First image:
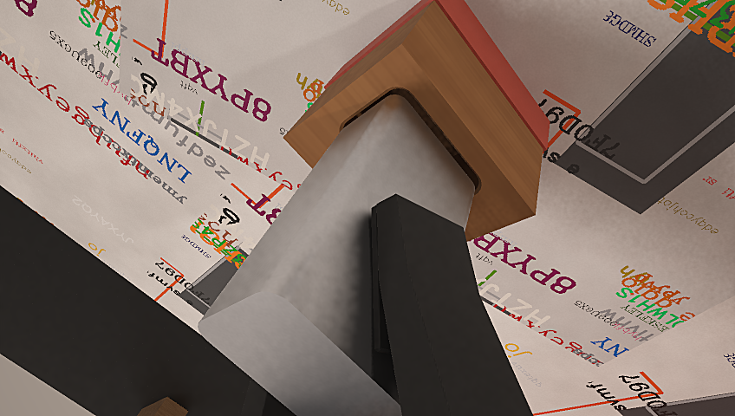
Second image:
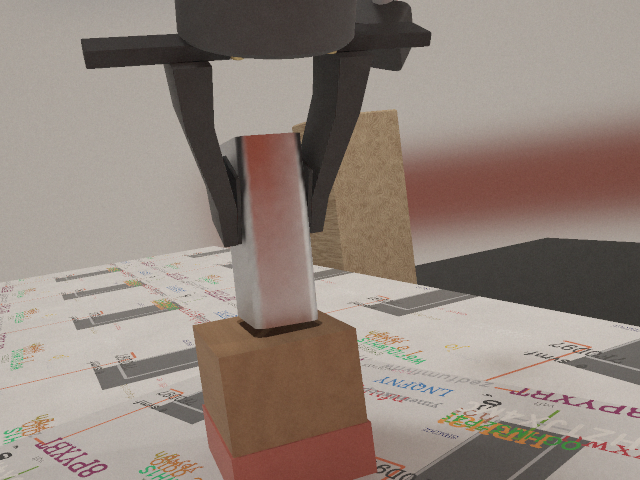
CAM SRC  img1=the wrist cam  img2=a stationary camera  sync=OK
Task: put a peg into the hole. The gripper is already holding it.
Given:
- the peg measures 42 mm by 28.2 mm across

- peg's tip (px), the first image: (406, 163)
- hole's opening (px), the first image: (409, 158)
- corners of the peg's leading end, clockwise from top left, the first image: (333, 135), (397, 88), (480, 192), (413, 224)
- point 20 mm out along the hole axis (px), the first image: (391, 195)
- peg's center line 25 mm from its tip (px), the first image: (384, 209)
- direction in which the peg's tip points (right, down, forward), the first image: [0.30, -0.59, 0.75]
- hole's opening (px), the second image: (277, 322)
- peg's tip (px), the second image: (276, 316)
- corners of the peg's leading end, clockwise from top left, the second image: (236, 314), (292, 305), (321, 319), (257, 330)
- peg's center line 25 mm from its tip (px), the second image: (270, 261)
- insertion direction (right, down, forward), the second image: [0.13, 0.99, 0.11]
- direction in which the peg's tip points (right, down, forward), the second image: [0.10, 0.99, 0.08]
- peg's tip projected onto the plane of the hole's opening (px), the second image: (277, 322)
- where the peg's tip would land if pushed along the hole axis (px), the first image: (408, 158)

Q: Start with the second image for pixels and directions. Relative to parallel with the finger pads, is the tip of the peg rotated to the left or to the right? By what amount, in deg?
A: 2° left

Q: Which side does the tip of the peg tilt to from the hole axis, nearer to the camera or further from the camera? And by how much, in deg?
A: 1° nearer

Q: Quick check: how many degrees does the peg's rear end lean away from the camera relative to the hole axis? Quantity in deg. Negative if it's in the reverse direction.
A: 1

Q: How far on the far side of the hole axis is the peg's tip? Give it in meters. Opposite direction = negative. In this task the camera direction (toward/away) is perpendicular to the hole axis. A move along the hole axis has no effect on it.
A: -0.0001

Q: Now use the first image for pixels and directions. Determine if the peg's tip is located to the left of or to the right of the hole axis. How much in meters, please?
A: 0.0002 m left

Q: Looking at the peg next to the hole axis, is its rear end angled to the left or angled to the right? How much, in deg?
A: 0°
